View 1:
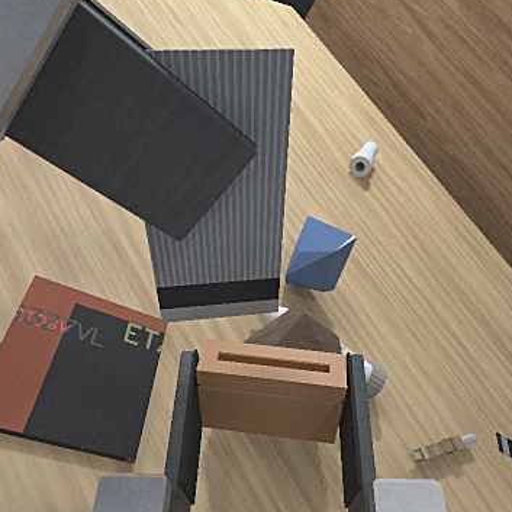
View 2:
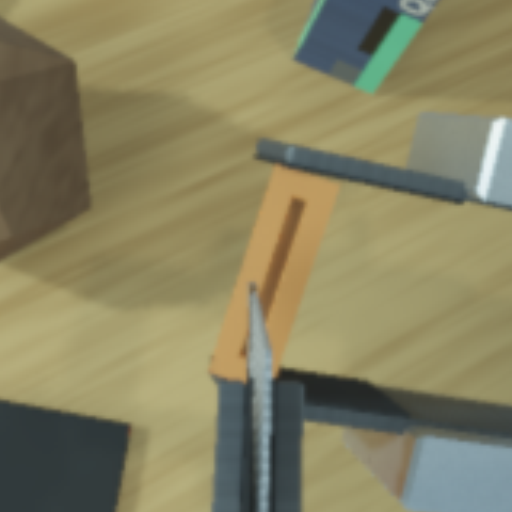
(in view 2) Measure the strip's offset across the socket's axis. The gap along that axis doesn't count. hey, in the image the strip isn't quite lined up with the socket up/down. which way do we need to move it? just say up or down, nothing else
up

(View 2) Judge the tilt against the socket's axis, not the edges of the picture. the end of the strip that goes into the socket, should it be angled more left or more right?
right

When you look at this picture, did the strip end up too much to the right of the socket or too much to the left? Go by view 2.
left

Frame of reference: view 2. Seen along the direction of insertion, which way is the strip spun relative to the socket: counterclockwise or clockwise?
It's spun counterclockwise.
